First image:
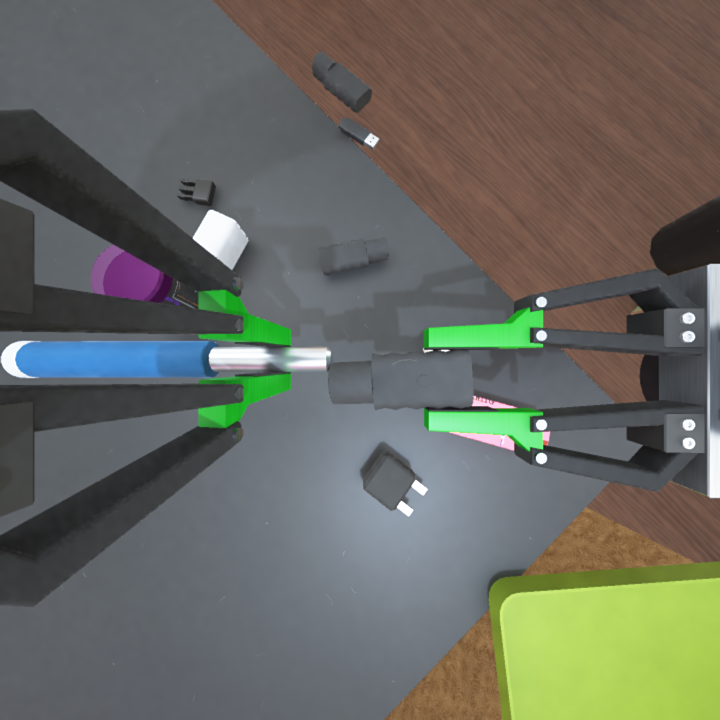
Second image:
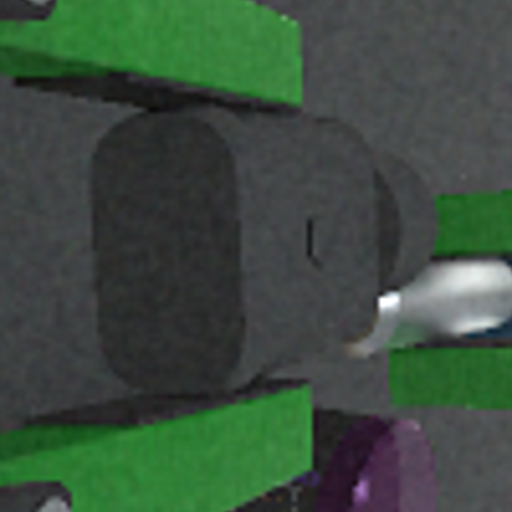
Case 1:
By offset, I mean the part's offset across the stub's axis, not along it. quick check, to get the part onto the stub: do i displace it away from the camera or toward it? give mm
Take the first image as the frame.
away from the camera, 2.8 mm

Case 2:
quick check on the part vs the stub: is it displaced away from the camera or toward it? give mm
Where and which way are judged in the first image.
toward the camera, 2.8 mm

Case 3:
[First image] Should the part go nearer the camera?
No

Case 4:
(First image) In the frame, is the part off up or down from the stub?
down

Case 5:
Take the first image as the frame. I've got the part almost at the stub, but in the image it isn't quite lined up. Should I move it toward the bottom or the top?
top

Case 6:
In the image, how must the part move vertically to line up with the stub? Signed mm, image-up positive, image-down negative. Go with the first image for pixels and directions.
+12.6 mm

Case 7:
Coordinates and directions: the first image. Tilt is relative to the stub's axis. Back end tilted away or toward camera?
toward

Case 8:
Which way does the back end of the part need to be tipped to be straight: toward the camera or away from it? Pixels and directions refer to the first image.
The back end needs to be tipped away from the camera.

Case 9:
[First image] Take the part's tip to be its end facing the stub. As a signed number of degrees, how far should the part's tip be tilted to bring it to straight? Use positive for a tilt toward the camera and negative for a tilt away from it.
+8°

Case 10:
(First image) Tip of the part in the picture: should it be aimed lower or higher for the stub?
higher

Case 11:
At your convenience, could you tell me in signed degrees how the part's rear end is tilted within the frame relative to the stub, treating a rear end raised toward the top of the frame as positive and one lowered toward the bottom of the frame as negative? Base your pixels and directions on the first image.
+3°

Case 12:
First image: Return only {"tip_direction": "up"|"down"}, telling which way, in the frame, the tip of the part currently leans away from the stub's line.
{"tip_direction": "down"}
